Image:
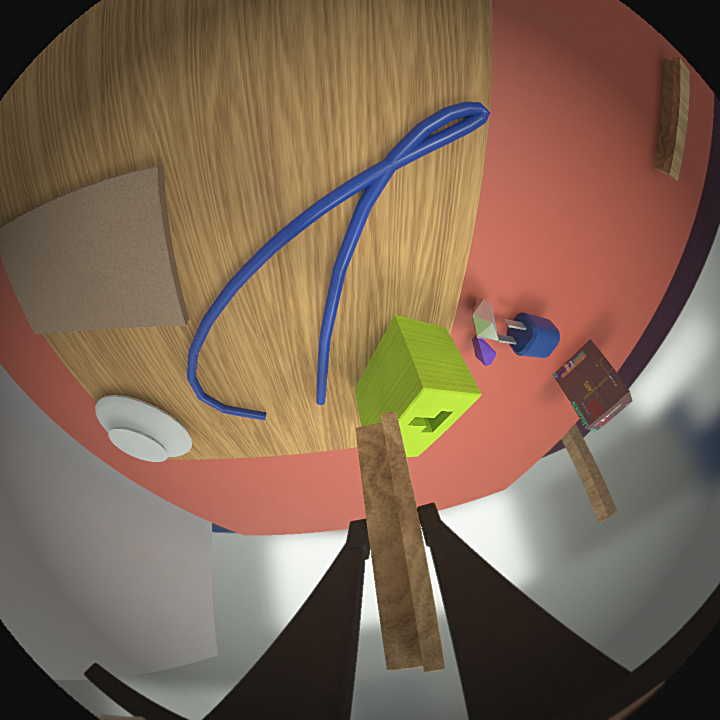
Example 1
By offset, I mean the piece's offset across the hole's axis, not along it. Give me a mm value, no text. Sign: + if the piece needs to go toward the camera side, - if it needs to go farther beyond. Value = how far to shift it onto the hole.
-25.6
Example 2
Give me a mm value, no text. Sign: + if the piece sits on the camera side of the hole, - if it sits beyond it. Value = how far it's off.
25.6
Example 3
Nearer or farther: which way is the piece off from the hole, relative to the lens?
Nearer
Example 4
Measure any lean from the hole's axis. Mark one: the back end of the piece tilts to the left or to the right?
left
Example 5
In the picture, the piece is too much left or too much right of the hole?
Too much left
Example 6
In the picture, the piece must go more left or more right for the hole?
More right
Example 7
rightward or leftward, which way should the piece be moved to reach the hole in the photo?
rightward
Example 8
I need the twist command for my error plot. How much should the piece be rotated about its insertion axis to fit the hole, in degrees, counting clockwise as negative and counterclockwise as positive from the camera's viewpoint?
-34°
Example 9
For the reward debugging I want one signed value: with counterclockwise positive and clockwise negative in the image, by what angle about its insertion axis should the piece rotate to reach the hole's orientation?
-34°
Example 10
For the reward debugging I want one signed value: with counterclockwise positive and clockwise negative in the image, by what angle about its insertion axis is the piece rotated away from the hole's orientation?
34°
